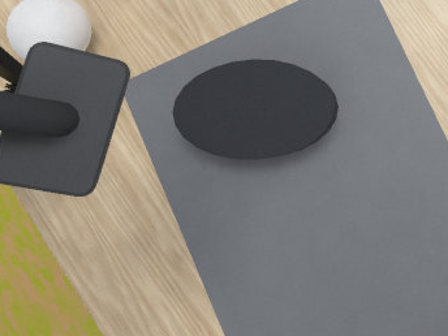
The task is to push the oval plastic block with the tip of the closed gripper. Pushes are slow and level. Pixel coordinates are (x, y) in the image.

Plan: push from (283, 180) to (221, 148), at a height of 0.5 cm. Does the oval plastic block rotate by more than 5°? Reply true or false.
true
